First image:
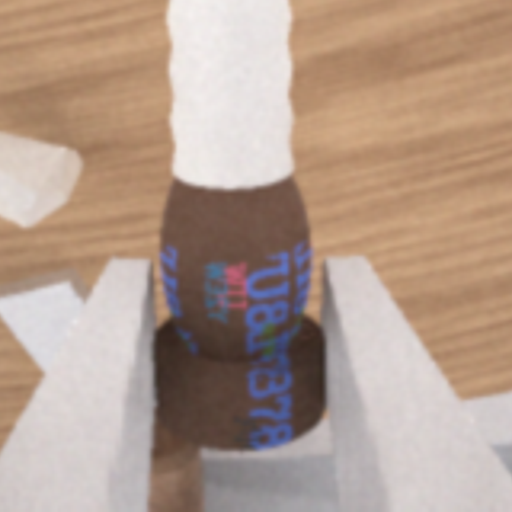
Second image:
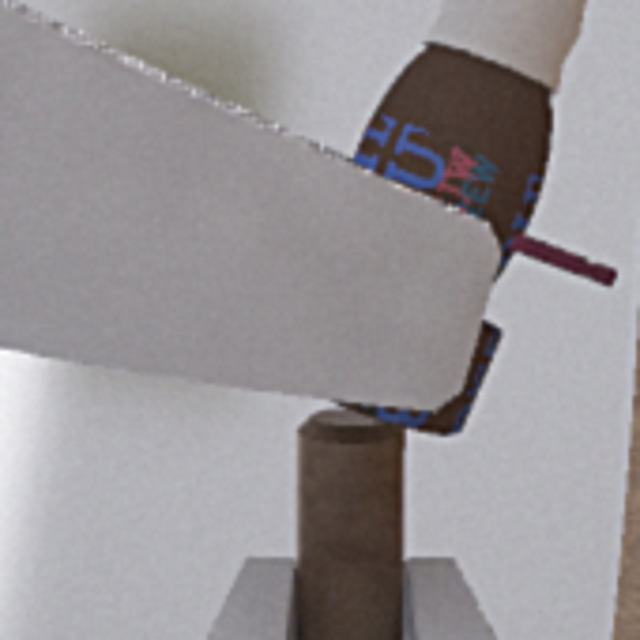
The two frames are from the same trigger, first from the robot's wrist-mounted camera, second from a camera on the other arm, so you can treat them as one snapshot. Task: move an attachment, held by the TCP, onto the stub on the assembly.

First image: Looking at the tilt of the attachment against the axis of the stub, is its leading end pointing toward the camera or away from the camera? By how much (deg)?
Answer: Toward, 22 degrees
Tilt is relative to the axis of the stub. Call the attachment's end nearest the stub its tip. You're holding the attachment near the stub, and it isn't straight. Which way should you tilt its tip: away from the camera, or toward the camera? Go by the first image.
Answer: away
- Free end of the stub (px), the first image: (156, 433)
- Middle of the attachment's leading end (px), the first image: (241, 407)
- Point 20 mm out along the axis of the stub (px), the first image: (145, 336)
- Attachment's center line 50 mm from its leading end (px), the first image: (229, 16)
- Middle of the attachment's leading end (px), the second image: (358, 391)
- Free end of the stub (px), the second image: (351, 416)
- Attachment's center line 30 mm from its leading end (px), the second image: (480, 92)
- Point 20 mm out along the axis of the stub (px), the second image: (352, 222)
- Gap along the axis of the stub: 4.9 mm
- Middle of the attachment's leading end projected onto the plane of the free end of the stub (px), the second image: (357, 441)
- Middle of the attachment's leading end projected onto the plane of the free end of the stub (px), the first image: (241, 429)
